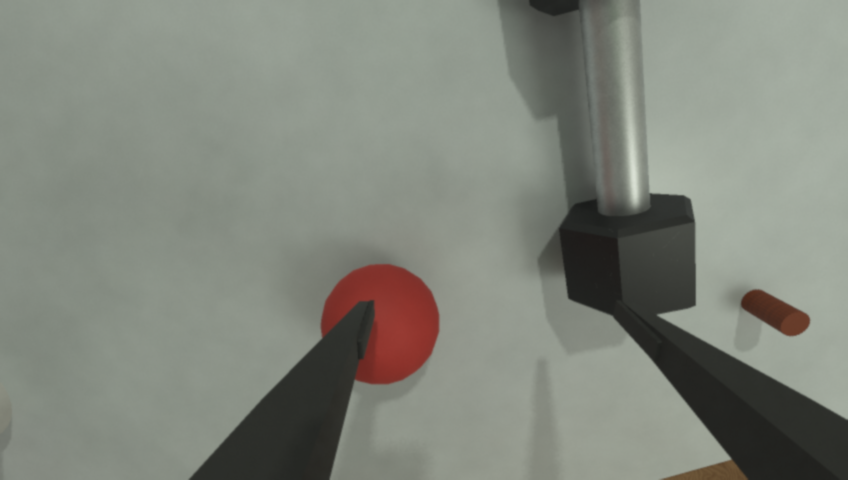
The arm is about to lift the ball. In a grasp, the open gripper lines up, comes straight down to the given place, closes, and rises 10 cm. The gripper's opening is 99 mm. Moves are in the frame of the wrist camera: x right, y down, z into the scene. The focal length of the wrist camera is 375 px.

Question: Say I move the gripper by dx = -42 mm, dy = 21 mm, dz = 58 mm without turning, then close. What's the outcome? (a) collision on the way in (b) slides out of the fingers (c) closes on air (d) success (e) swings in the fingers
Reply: d

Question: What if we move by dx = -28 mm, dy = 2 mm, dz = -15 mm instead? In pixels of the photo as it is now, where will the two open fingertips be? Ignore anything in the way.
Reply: (295, 321) and (560, 322)

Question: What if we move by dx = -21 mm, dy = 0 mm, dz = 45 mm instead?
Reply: (346, 292) and (531, 293)

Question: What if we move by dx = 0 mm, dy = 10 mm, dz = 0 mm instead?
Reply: (374, 331) and (613, 332)

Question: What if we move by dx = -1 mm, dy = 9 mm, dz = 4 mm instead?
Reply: (374, 327) and (607, 328)

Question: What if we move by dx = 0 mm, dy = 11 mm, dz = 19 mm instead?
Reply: (380, 324) and (593, 325)

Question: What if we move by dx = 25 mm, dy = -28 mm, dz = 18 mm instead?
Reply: (434, 240) and (649, 241)

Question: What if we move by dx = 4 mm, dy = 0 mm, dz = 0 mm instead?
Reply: (383, 307) and (623, 308)
